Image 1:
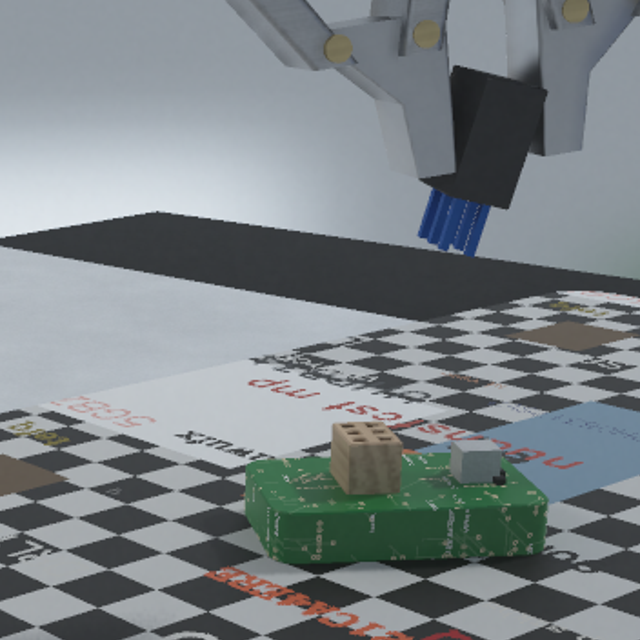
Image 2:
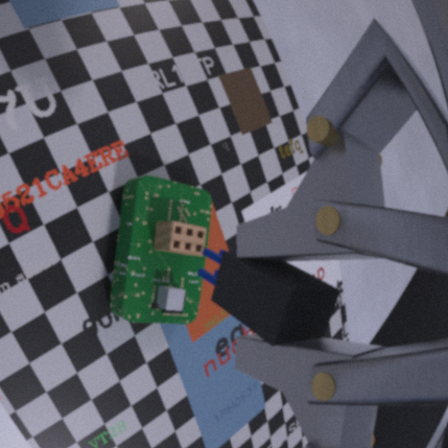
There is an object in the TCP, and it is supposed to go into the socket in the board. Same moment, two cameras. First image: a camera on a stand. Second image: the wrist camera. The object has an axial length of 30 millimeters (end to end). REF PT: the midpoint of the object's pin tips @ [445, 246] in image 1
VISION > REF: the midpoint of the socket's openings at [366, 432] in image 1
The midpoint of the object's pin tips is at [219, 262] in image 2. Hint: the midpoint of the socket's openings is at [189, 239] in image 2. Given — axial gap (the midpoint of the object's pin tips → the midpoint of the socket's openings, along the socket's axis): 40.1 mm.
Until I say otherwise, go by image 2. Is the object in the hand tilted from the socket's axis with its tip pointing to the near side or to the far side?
Far side
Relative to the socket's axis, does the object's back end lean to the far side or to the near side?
Near side
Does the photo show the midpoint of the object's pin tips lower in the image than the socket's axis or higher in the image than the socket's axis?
Lower
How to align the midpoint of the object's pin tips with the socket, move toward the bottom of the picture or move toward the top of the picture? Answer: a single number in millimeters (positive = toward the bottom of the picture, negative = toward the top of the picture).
-5.9
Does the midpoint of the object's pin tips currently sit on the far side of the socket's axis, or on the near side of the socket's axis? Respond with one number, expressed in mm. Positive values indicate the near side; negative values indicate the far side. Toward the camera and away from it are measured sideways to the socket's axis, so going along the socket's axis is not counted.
21.0
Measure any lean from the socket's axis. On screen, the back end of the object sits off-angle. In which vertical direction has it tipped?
Down
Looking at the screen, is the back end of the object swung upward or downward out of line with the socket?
downward
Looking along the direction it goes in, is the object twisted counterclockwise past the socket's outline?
Yes.
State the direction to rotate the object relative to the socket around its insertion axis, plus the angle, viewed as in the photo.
clockwise, 5°
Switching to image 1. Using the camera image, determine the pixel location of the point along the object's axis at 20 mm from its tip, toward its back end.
[481, 135]
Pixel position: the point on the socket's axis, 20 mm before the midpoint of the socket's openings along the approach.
[371, 332]
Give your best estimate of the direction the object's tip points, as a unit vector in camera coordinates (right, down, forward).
[-0.23, 0.91, 0.35]
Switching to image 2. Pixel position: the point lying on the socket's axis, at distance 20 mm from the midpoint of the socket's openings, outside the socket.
[227, 241]
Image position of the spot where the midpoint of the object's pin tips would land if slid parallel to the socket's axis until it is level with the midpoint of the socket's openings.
[137, 252]
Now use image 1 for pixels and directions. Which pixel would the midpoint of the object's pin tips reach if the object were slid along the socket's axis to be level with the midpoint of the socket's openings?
[431, 461]
